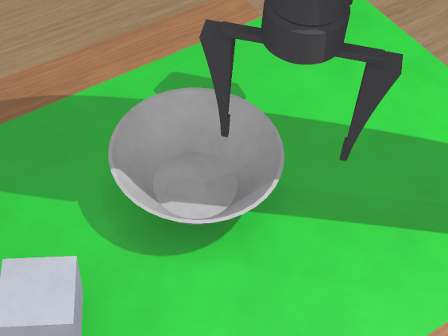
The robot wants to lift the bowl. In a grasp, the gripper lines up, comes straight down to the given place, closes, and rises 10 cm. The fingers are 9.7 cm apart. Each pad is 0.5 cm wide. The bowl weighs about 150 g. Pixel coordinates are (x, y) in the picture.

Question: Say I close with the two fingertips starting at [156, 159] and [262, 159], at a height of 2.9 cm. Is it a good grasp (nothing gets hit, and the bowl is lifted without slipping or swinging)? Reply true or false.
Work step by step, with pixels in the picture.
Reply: Way in: a finger hits the bowl at [269, 147].
Answer: false
